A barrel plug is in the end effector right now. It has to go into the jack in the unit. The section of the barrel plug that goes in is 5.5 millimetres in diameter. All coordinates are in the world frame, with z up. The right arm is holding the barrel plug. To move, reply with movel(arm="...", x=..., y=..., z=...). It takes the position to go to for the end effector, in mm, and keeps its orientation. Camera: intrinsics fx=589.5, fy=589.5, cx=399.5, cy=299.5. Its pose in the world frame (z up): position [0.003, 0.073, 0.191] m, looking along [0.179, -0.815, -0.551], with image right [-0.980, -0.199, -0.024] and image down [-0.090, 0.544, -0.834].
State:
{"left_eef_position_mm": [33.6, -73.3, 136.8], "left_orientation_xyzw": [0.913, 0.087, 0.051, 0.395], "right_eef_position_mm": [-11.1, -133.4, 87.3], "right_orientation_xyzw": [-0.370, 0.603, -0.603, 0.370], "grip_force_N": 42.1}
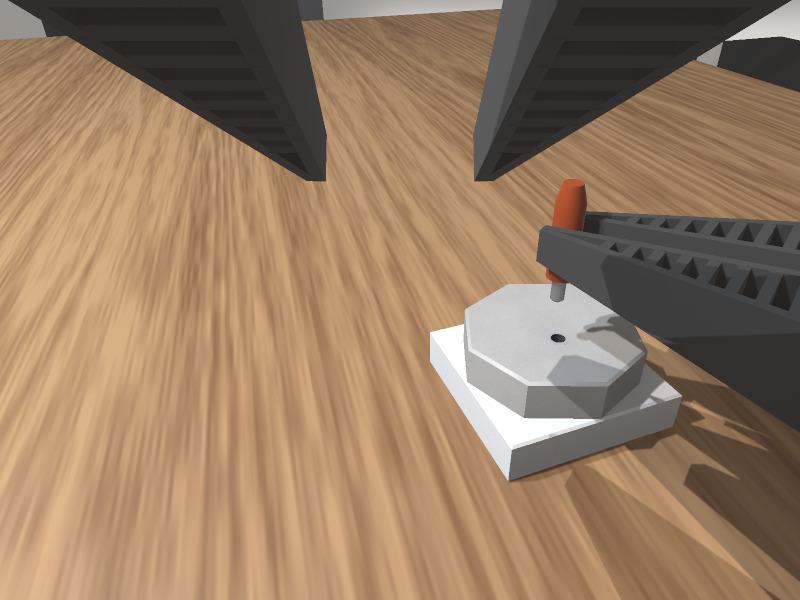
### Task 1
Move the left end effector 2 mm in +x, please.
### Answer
movel(arm="left", x=35.6, y=-73.3, z=136.8)
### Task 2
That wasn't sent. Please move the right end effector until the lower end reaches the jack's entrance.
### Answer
movel(arm="right", x=-14.0, y=-134.4, z=67.6)
